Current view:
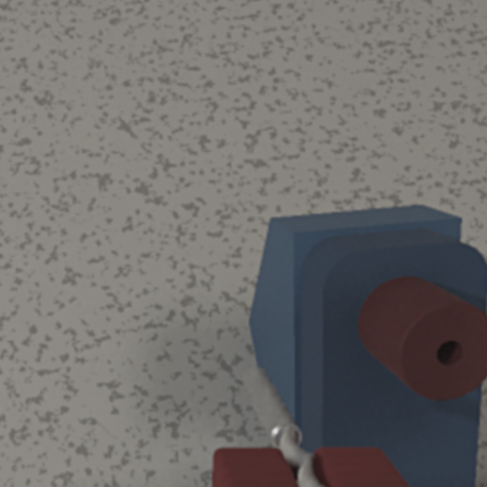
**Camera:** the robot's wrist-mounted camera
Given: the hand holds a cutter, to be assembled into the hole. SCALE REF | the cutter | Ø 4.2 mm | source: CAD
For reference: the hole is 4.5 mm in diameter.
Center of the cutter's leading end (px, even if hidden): (255,378)
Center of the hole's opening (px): (449,353)
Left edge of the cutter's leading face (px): (245,378)
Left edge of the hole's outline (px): (436,353)
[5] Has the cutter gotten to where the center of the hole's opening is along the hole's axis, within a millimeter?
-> No
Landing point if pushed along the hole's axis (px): (245,362)
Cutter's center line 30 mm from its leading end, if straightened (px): (303,454)
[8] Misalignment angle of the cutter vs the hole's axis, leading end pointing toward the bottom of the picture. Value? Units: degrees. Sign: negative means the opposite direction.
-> 0
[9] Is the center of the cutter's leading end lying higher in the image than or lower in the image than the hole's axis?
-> Lower
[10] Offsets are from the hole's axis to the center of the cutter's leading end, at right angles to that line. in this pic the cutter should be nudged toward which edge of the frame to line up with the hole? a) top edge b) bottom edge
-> a
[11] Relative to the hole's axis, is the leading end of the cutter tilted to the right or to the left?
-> Right
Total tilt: 2 deg
